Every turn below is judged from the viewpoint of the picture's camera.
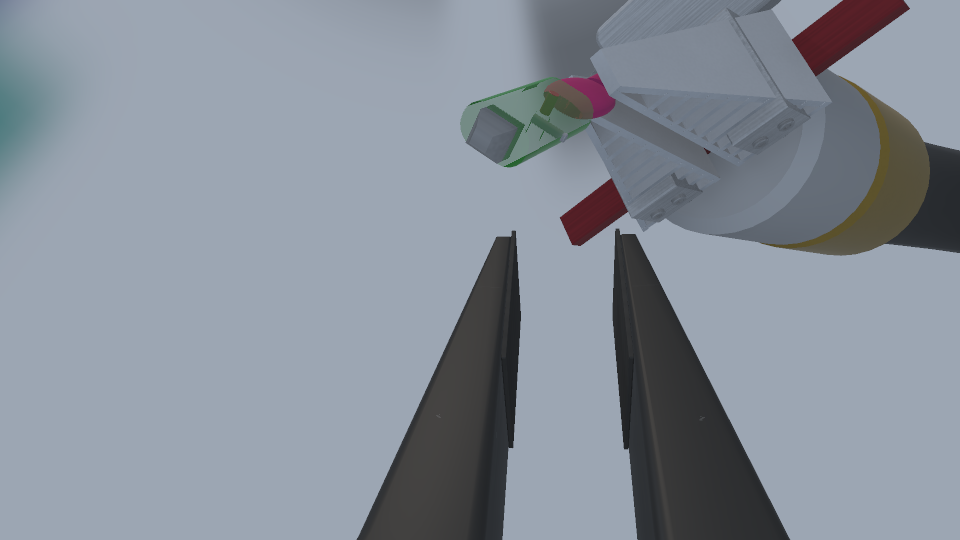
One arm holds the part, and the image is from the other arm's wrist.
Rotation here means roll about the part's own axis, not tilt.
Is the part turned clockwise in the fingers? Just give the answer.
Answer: No
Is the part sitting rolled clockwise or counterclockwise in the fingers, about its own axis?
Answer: Counterclockwise
